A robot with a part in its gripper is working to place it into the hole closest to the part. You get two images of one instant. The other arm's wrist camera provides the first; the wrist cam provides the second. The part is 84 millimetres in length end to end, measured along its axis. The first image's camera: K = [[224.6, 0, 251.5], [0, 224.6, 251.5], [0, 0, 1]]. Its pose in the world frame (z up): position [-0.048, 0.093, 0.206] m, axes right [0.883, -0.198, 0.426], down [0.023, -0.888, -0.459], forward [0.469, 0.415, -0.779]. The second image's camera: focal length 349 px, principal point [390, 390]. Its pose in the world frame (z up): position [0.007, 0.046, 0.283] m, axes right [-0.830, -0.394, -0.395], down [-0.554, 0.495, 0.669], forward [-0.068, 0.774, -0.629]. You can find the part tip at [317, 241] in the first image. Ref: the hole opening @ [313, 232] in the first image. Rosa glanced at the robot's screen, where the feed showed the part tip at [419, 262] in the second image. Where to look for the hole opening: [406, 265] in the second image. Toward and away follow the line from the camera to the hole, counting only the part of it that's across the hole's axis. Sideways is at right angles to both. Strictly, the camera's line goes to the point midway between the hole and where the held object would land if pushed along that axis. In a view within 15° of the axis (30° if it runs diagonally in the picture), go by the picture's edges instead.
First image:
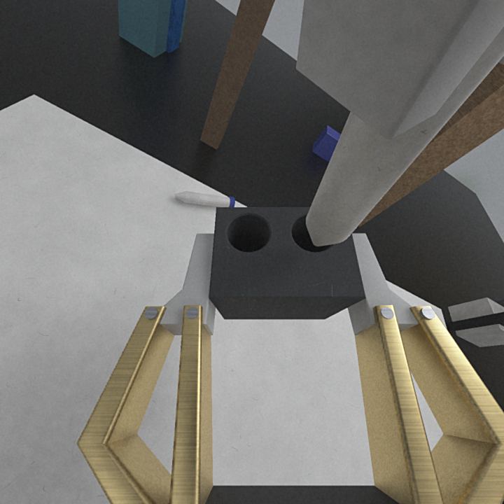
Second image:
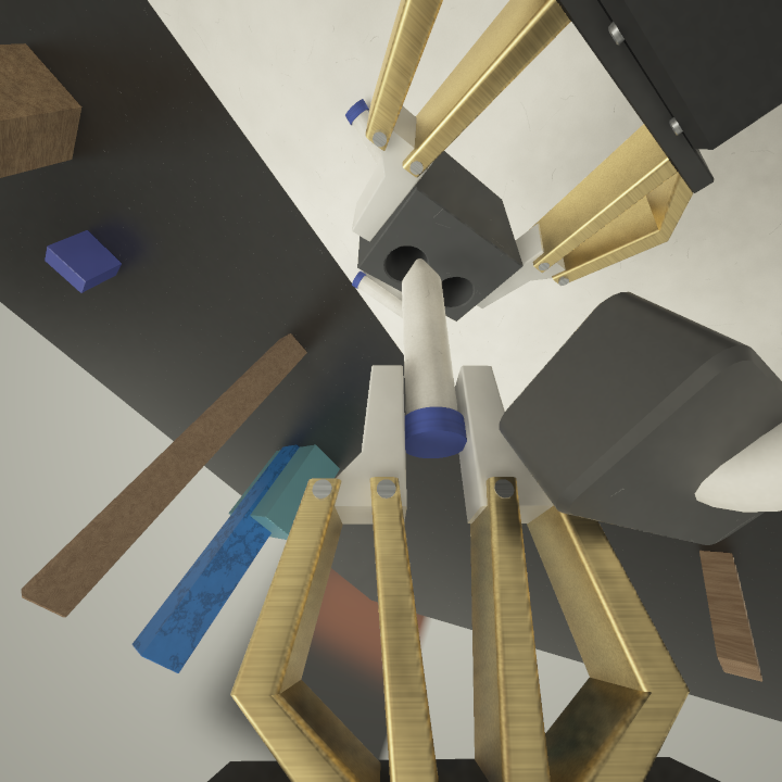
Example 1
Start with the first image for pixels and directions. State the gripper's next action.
Shift the part 3.4 mm left and 7.4 mm farther from the camera. Then guide it straight in.
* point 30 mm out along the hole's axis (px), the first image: [336, 185]
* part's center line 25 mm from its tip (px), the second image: [423, 303]
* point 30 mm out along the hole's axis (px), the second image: [408, 314]
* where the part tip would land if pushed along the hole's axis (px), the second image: [419, 253]
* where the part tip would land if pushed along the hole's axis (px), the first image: [313, 248]
